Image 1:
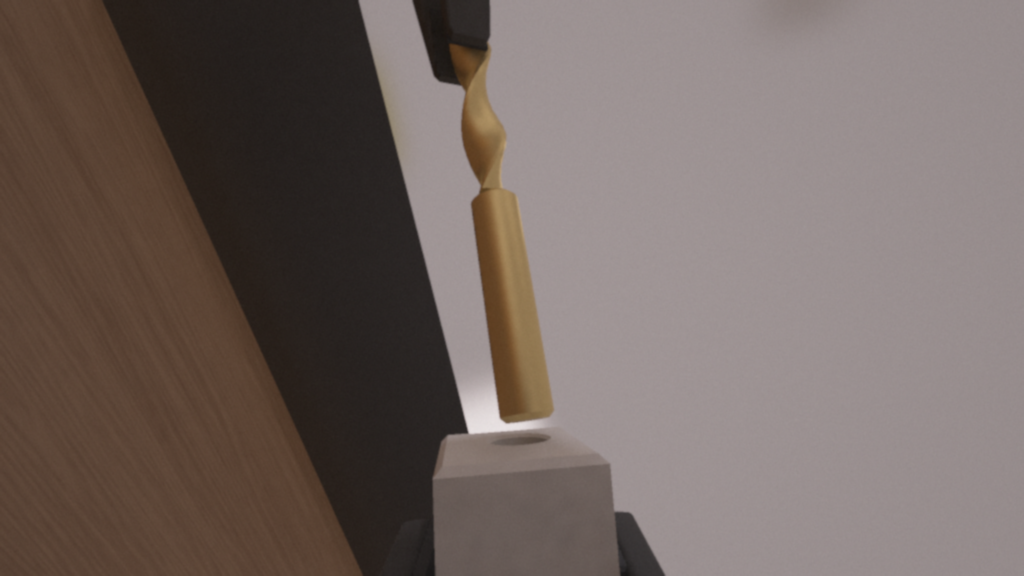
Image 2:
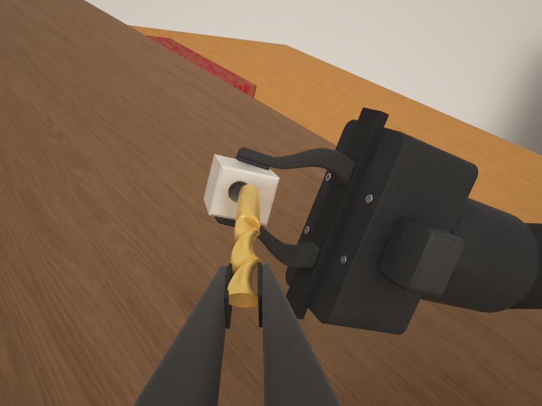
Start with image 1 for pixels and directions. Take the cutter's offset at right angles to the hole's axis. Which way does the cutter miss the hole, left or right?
right
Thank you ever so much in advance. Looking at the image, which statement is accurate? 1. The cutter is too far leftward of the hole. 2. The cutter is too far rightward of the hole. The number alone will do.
2
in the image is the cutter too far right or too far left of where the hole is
too far right
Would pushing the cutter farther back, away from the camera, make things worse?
No
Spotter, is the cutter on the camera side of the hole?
Yes
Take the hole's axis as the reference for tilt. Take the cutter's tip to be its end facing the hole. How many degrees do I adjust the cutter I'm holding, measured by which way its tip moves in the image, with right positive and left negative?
-5°
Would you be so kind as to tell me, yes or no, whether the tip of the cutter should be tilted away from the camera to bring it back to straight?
Yes
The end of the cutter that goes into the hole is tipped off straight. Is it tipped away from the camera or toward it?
toward
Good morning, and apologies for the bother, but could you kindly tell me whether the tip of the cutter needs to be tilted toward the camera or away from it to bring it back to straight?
Away
